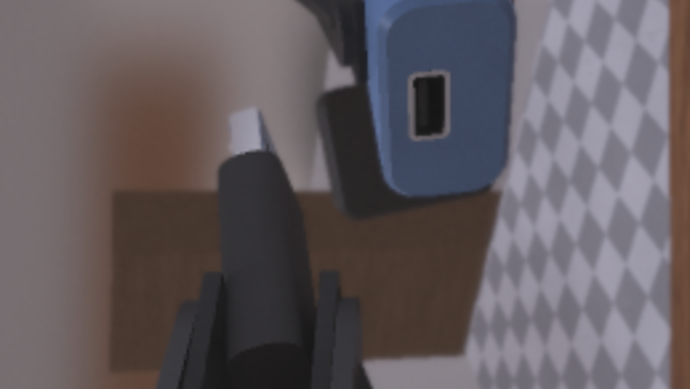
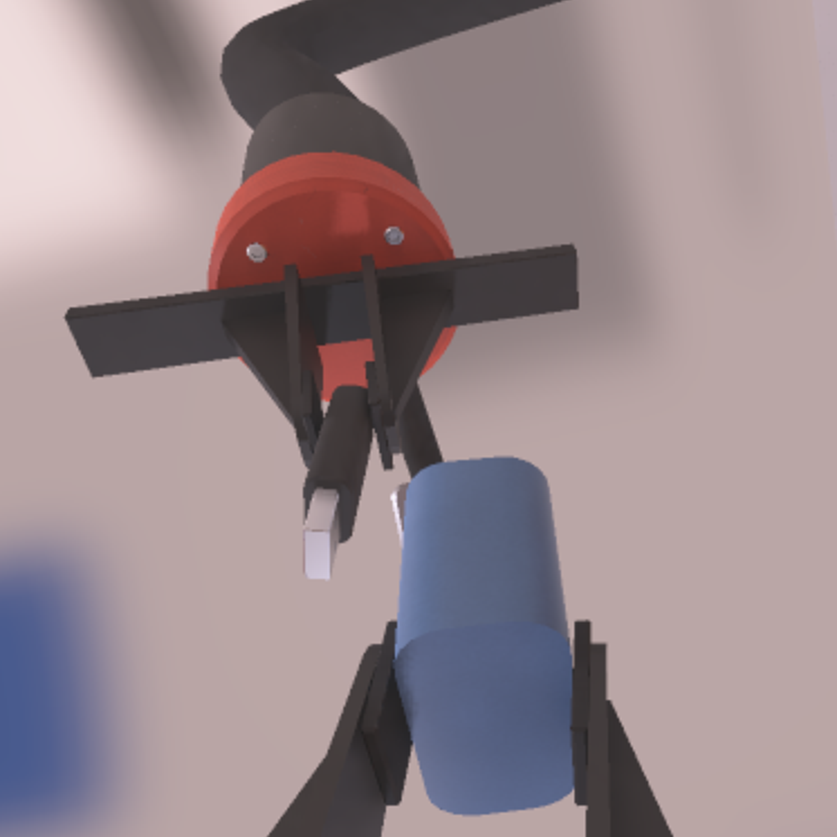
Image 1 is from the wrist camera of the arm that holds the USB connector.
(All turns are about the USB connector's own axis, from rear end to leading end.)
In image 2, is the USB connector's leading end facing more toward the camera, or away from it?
toward
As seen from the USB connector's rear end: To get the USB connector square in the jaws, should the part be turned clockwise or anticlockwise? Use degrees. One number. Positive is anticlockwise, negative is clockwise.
-12
